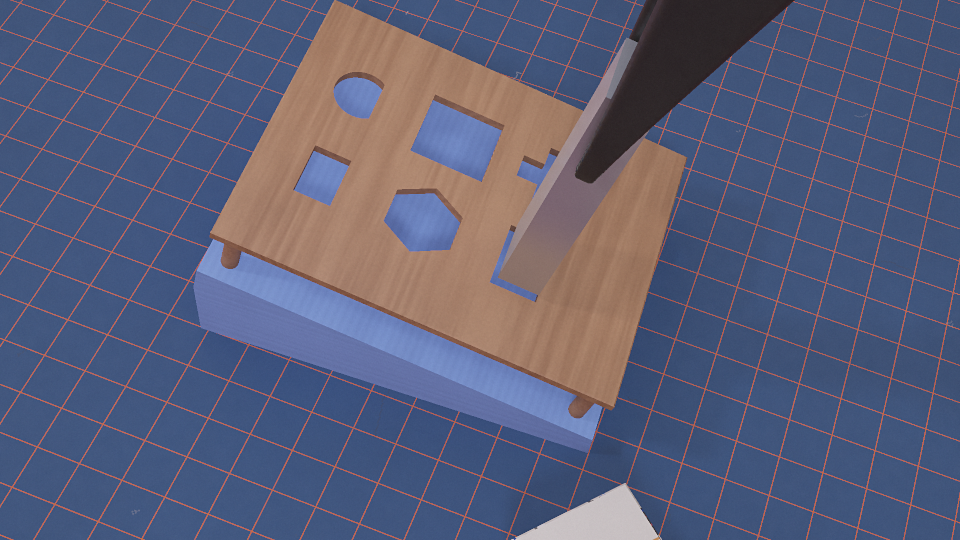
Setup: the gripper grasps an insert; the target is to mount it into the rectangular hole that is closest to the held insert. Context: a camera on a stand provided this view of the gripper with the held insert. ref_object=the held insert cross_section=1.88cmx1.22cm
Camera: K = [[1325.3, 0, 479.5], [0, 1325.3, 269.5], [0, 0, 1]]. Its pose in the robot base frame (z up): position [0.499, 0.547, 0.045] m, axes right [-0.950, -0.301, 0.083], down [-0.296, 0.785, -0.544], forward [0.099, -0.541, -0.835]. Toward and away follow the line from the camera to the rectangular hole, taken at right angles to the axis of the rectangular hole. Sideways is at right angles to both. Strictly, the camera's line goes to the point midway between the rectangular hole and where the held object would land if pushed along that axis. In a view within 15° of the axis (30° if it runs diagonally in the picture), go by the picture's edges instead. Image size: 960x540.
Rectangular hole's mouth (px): (523,263)
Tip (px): (527,259)
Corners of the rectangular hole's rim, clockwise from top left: (511,224), (556,244), (535,302), (489,282)
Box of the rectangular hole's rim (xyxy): [489, 224, 556, 302]
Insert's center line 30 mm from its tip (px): (563,203)
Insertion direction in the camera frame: [-0.27, 0.47, 0.84]
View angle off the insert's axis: 35°
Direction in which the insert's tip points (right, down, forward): [-0.27, 0.47, 0.84]
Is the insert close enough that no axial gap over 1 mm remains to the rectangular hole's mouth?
No
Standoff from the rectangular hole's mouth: 2.9 mm
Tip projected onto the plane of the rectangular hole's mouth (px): (524,264)
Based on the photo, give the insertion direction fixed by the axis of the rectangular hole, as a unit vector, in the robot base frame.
[0.20, 0.00, -0.98]
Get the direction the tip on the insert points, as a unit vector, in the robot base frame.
[0.20, 0.00, -0.98]
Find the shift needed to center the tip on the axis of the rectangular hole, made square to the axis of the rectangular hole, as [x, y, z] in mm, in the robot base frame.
[0.5, -0.3, 0.1]
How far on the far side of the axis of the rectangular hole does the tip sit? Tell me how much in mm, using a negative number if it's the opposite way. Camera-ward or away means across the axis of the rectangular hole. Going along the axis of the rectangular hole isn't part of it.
-0.2
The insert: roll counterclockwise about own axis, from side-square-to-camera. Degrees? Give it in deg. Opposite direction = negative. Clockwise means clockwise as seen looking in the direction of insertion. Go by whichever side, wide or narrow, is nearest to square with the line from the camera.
10
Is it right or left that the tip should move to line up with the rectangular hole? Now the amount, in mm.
Left, 0.5 mm
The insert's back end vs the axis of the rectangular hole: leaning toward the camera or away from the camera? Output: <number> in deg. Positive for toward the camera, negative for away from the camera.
0
